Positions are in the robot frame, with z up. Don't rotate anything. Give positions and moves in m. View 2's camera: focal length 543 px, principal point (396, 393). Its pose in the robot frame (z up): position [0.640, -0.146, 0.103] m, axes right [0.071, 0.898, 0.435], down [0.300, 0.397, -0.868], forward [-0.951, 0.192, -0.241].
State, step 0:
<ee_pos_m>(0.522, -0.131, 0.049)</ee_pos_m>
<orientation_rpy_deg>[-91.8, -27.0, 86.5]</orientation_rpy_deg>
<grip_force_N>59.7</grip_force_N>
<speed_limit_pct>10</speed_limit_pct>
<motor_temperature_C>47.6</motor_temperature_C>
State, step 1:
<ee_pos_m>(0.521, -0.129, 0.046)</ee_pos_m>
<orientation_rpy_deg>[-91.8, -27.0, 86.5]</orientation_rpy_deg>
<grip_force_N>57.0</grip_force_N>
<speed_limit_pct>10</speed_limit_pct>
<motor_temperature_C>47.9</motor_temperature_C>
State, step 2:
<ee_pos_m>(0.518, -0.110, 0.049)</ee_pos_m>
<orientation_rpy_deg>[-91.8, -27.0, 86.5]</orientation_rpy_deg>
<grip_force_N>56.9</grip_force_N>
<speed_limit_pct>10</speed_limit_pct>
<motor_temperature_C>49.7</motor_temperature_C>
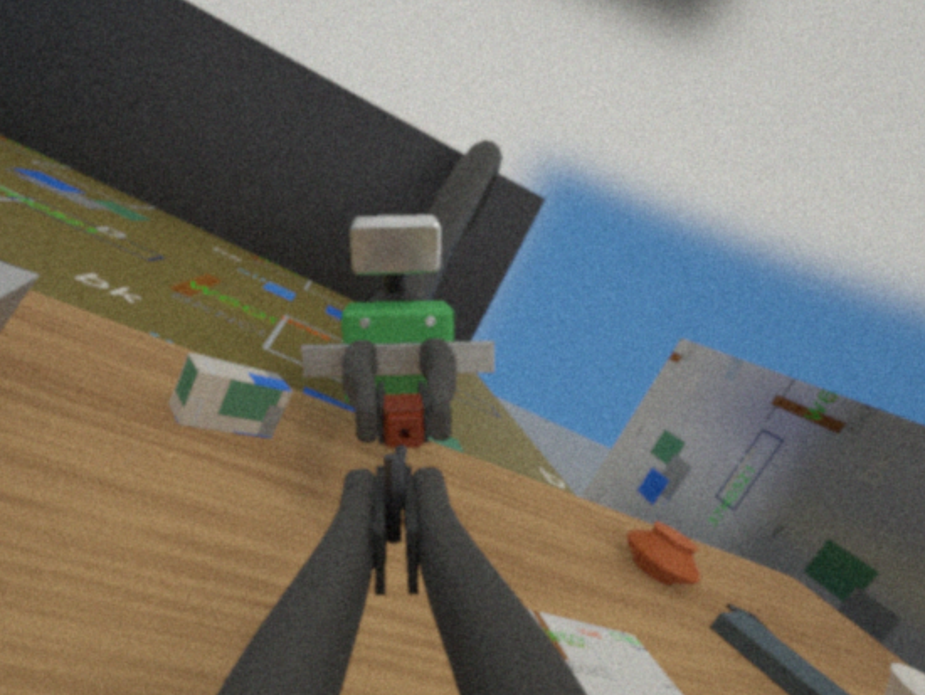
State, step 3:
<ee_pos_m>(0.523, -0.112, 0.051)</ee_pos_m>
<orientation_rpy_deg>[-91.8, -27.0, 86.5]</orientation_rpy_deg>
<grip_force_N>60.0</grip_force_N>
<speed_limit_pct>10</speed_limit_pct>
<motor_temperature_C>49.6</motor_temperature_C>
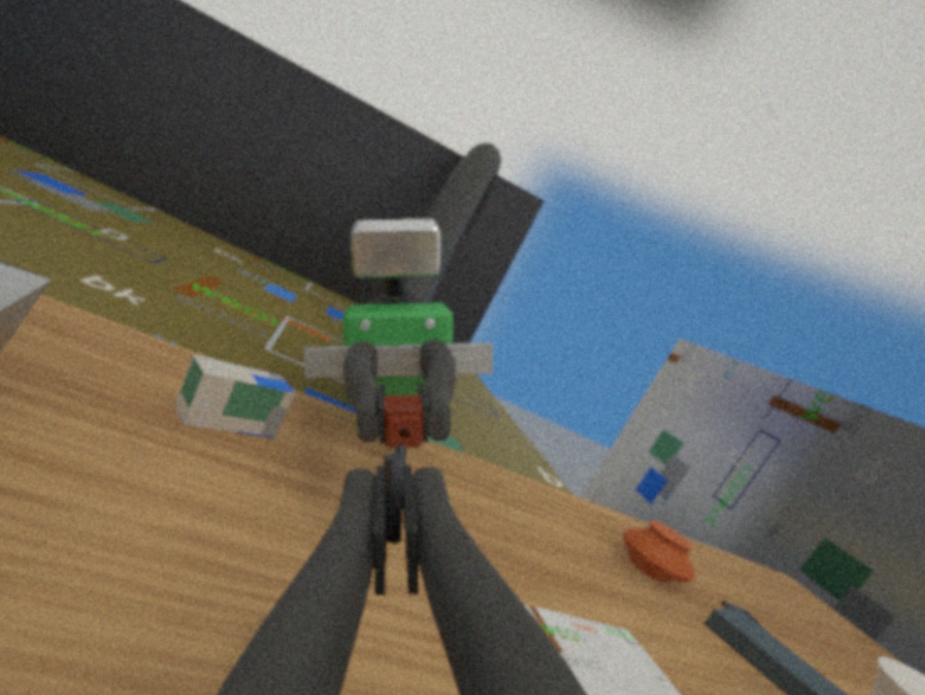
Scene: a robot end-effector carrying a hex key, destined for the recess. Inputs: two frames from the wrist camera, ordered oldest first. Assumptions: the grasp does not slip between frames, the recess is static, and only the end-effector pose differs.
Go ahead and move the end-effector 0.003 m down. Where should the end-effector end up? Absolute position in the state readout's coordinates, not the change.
(0.523, -0.112, 0.048)
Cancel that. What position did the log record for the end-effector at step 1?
(0.521, -0.129, 0.046)
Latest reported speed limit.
10%
